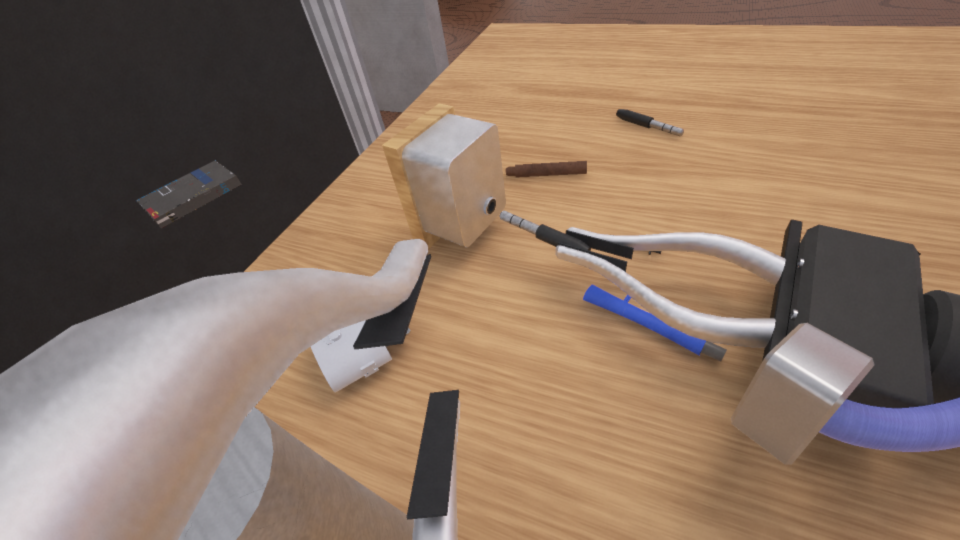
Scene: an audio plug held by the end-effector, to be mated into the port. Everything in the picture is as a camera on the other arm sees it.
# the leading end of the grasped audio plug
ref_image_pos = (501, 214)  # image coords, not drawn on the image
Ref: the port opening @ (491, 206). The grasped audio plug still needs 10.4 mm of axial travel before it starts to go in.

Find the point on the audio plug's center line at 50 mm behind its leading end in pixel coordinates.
(567, 243)
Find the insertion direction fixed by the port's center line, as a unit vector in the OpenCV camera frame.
[-0.83, -0.34, 0.45]
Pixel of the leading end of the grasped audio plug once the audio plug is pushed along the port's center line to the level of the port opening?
(488, 210)
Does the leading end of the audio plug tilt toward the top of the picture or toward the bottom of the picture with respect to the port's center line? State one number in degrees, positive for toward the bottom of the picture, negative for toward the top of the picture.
-4
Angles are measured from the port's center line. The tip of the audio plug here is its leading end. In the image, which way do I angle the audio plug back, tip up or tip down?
Tip down
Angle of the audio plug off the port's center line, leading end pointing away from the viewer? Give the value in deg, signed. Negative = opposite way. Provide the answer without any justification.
4
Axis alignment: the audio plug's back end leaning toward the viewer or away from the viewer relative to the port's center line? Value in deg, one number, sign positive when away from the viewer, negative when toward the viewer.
-4
